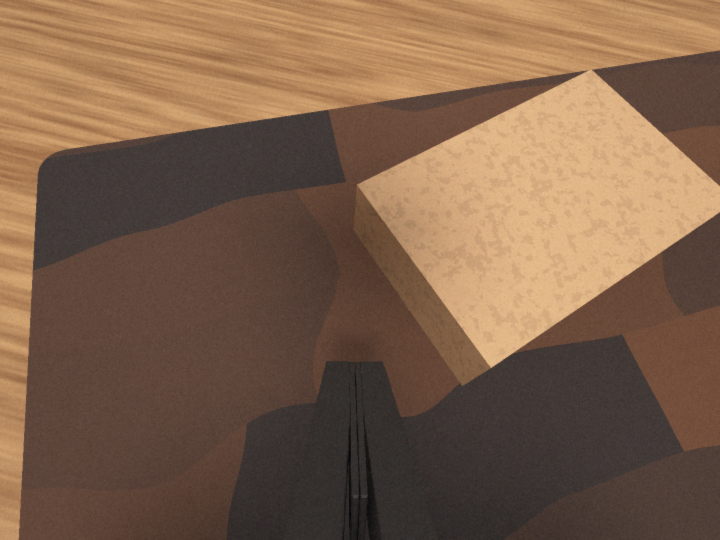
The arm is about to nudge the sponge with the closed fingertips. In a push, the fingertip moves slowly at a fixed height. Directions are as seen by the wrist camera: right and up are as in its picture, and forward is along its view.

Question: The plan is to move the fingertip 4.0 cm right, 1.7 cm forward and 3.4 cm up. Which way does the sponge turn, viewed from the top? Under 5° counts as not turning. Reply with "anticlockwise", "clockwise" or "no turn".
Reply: no turn

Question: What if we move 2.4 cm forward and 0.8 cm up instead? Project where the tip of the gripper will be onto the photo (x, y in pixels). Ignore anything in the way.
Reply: (355, 337)

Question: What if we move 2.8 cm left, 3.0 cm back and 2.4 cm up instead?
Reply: (190, 290)

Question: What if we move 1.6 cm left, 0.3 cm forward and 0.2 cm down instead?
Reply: (290, 391)

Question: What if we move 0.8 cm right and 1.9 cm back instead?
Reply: (392, 410)

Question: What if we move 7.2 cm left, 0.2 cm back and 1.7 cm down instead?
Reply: (55, 457)
